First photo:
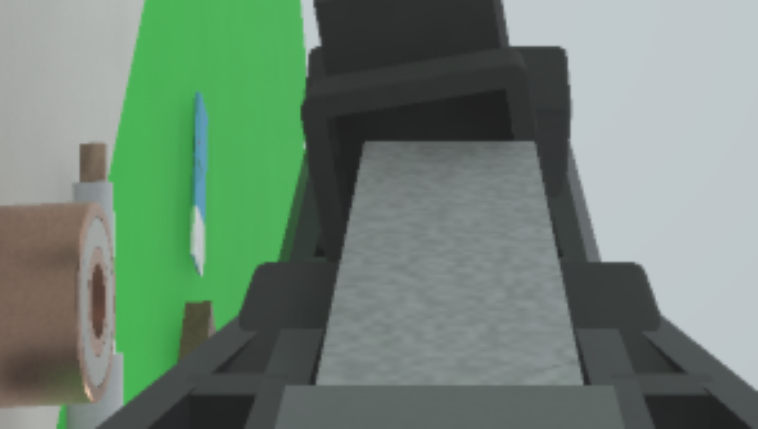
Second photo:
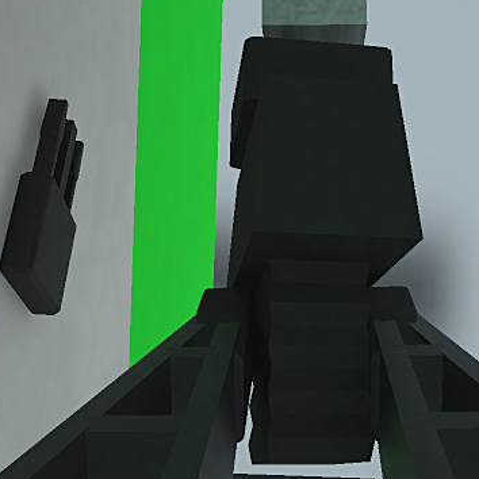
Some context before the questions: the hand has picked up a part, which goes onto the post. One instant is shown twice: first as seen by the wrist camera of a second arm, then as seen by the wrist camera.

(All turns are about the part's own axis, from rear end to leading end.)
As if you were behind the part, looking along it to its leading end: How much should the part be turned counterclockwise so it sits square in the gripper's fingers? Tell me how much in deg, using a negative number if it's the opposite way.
+9
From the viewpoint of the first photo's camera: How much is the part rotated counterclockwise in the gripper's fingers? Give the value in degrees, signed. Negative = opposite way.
+9
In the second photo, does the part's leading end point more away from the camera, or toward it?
Away
